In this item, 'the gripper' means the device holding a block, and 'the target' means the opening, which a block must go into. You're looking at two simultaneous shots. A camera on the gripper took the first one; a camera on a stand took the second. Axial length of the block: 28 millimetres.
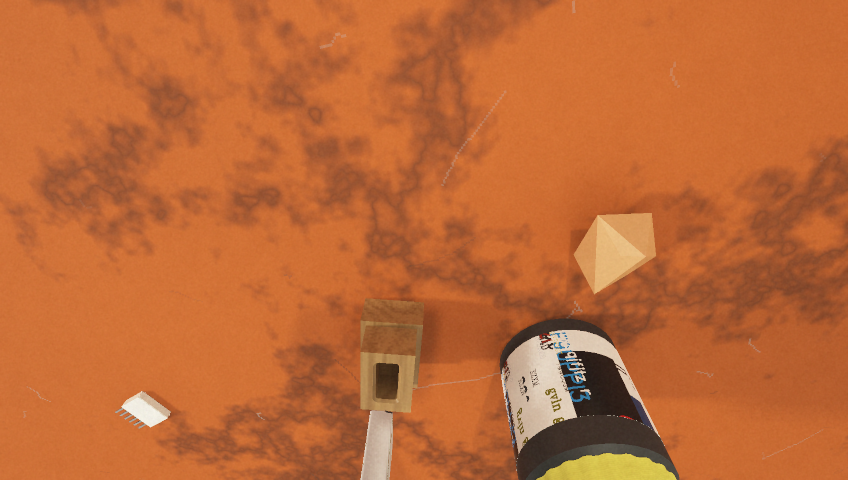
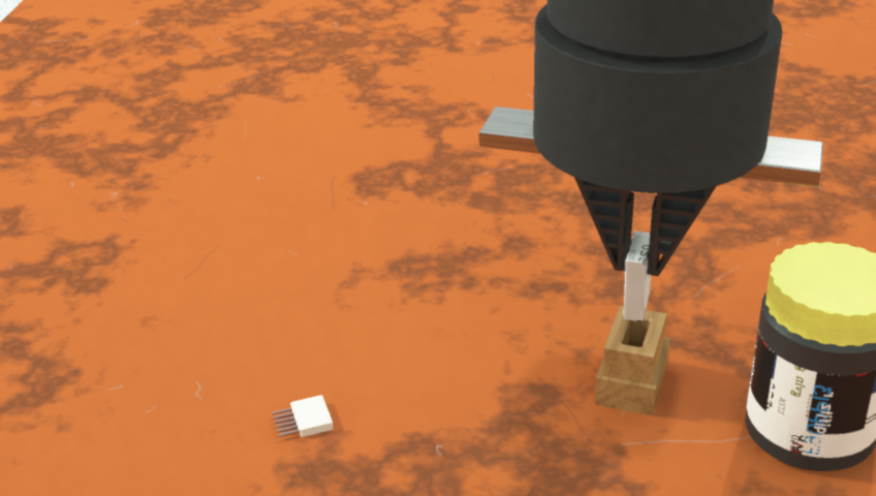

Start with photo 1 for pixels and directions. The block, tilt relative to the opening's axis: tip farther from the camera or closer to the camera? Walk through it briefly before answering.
Tip at (382, 424)
10 mm back along its center line: (378, 456)
If it were straight, that would be at (378, 453)
The difference has a component of 2.5 px farther from the camera
At about 2.07 px/mm, that's 2.5 / 2.07 = 1.2 mm
Its tail end leans asin(1.2 / 10) = 7° that way, so its tip points closer to the camera
Answer: closer

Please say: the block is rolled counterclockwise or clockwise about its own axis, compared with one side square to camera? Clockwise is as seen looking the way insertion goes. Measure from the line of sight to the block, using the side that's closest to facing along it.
counterclockwise

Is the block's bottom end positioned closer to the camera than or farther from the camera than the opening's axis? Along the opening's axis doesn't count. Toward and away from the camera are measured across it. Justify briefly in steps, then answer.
Photo 1: tip at (382, 424), opening at (386, 383)
Photo 2: tip at (636, 305), opening at (636, 330)
Let g be the gap along the axis, d the offset away from photo 1's camera, and s the offset to the right in photo 1
s ≈ 0.2 mm
In photo 1 it looks 12.2 mm out along the axis: 0.75 g + 0.66 d = 12.2
In photo 2 it looks 8.9 mm out along the axis: 0.8 g - 0.58 d - 0.12 s = 8.9
Solving: g = 13.5 mm, d = 3.2 mm
Answer: farther

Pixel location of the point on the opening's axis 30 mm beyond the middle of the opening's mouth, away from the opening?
(375, 468)

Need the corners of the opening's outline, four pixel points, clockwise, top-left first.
(375, 364), (399, 366), (396, 402), (375, 400)

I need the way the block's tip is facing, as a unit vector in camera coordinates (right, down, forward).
[0.04, -0.59, 0.81]

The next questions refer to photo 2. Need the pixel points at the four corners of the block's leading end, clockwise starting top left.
(632, 290), (648, 292), (641, 321), (624, 319)

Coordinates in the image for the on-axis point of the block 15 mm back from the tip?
(638, 274)

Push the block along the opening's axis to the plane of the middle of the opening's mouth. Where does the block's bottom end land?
(634, 335)

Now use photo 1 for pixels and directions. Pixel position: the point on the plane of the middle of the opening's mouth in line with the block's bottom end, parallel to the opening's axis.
(386, 390)

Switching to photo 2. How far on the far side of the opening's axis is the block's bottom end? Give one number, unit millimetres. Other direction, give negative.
-3.2

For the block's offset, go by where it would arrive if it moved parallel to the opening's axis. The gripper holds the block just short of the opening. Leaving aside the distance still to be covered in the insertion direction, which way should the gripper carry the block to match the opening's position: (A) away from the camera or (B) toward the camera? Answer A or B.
A
